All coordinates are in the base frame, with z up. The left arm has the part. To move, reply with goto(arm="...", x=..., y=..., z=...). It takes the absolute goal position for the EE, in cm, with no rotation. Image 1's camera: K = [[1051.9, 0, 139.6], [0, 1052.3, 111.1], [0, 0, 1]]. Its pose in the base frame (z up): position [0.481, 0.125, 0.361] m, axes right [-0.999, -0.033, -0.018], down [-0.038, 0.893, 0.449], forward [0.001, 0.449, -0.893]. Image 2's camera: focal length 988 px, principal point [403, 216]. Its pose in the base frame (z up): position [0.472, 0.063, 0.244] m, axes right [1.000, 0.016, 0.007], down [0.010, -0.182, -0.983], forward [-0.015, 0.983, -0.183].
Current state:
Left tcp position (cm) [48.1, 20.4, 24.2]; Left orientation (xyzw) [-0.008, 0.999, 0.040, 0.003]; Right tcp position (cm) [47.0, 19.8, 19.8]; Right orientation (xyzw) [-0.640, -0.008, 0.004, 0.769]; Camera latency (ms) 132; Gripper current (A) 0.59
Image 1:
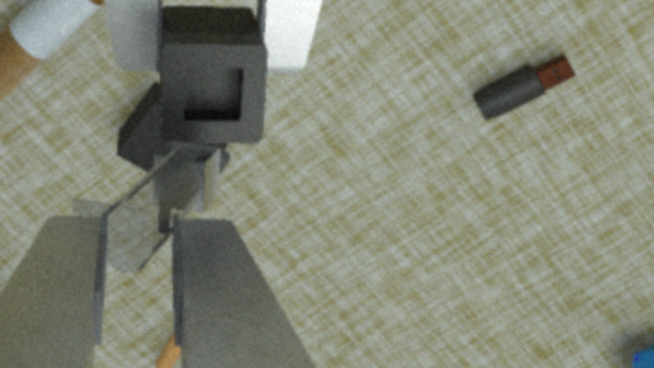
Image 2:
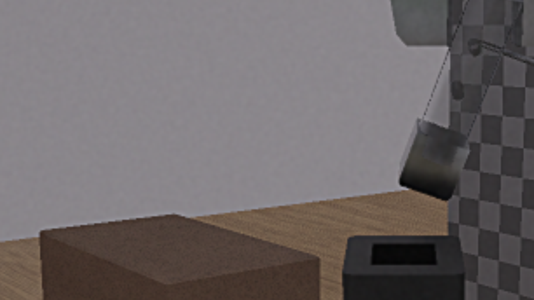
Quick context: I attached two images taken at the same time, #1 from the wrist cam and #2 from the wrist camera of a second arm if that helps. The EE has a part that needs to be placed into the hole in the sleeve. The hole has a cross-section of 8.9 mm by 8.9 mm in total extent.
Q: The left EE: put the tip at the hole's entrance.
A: goto(arm="left", x=47.8, y=19.6, z=23.4)
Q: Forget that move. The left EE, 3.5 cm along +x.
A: goto(arm="left", x=51.6, y=20.4, z=24.2)
